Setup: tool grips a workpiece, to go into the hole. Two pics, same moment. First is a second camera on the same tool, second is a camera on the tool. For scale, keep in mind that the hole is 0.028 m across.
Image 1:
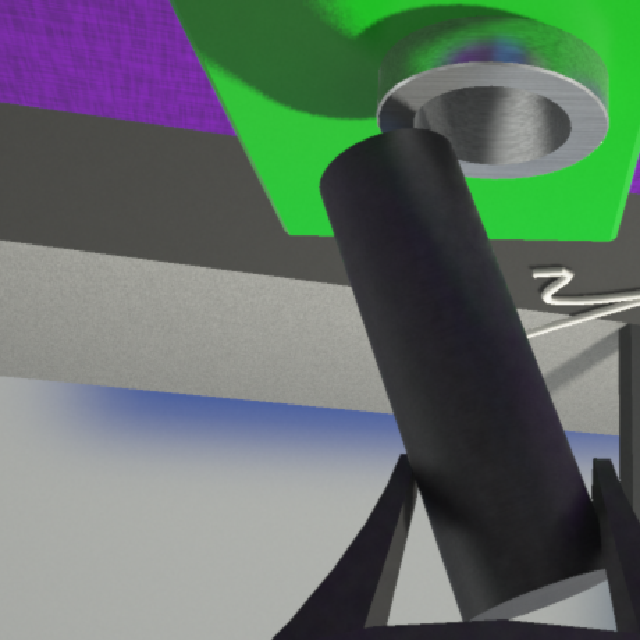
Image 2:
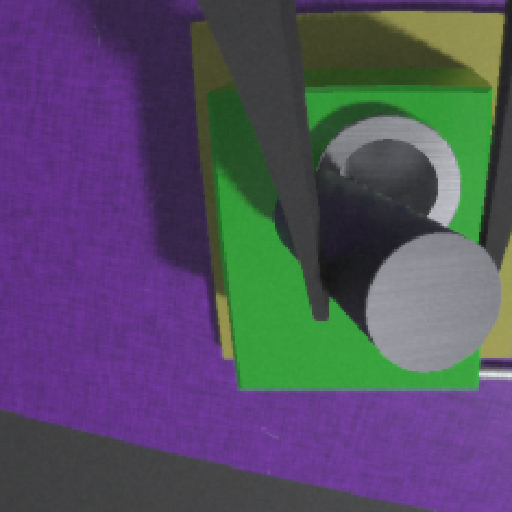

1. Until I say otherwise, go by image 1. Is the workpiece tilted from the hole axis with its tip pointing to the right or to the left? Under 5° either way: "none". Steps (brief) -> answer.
Tip at [387, 172]
50 mm back along its center line: [477, 420]
If it were straight, that would be at [371, 443]
The difference has a component of 104.4 px to the right
At about 6.0 px/mm, that's 104.4 / 6.0 = 17.4 mm
Its back end leans asin(17.4 / 50) = 20° that way, so its tip points to the left
So: Left
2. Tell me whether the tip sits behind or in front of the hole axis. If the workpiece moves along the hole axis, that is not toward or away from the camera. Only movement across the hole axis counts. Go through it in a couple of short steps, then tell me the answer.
Image 1: tip at [387, 172], hole at [492, 128]
Image 2: tip at [318, 215], hole at [388, 187]
Let g be the gap along the axis, d the offset away from image 1's camera, and s the offset to the right in image 1
s ≈ -18.4 mm
In image 1 it looks 8.4 mm out along the axis: 0.88 g + 0.48 d + 0.03 s = 8.4
In image 2 it looks 8.7 mm out along the axis: 0.25 g + 0.97 d + 0.01 s = 8.7
Solving: g = 6.0 mm, d = 7.6 mm
So: Behind
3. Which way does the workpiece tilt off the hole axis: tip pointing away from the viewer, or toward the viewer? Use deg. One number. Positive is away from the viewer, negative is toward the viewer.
6
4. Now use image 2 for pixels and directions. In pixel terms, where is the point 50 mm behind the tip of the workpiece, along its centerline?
[378, 259]
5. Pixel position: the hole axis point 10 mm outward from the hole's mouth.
[387, 196]
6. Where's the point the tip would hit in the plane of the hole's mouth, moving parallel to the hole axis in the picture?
[321, 208]
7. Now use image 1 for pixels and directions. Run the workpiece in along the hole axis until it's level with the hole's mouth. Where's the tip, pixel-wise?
[389, 142]
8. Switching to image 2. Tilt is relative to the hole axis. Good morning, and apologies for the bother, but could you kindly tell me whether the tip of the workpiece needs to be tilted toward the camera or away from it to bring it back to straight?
Toward
